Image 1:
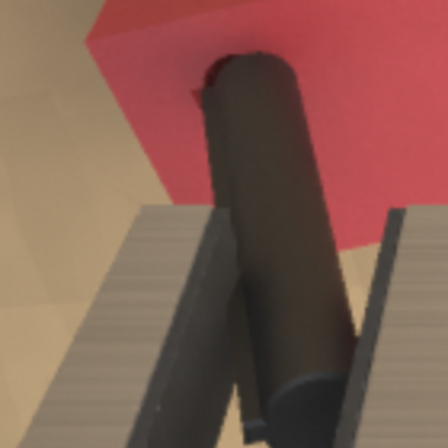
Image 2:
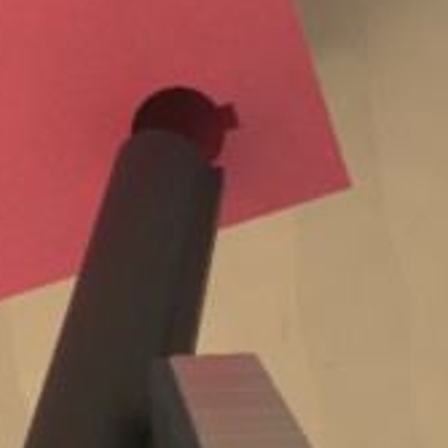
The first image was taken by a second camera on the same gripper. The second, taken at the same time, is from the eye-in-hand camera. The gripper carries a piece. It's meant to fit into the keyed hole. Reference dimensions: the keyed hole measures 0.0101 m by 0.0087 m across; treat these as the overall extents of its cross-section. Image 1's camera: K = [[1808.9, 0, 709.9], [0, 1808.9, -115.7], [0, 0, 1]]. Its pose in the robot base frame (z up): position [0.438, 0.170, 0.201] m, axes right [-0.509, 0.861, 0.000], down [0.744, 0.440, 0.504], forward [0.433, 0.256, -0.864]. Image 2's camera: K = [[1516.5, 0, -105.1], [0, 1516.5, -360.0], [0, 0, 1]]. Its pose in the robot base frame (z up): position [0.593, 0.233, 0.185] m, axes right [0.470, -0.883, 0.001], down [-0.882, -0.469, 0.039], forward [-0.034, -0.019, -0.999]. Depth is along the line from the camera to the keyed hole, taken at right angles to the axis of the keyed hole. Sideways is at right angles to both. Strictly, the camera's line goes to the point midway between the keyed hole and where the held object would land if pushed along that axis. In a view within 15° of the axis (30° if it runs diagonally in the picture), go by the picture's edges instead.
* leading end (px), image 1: (256, 87)
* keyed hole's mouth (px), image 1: (245, 87)
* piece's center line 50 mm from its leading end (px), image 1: (309, 375)
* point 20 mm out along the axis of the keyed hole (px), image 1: (198, 214)
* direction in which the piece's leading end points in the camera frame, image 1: [-0.31, -0.35, 0.88]
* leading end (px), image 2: (162, 170)
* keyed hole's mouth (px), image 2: (178, 133)
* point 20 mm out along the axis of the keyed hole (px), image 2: (225, 225)
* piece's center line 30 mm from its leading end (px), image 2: (105, 387)
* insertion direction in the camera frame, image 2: [0.00, -0.04, 1.00]
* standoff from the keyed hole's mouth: 2.9 mm
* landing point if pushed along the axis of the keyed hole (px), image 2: (156, 157)
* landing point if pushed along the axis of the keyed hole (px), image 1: (262, 70)

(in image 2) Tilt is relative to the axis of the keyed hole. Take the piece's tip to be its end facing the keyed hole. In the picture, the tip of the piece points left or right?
right

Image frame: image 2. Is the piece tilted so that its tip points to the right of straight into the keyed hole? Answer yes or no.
yes

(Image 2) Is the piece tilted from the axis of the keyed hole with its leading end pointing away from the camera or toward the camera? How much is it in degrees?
toward, 1 deg

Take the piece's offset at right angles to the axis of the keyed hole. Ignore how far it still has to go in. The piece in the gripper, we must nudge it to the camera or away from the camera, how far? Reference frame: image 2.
To the camera, 1.2 mm.

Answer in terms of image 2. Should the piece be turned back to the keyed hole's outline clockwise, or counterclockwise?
counterclockwise

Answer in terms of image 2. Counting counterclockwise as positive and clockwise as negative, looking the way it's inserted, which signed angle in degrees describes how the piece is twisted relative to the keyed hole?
-16°
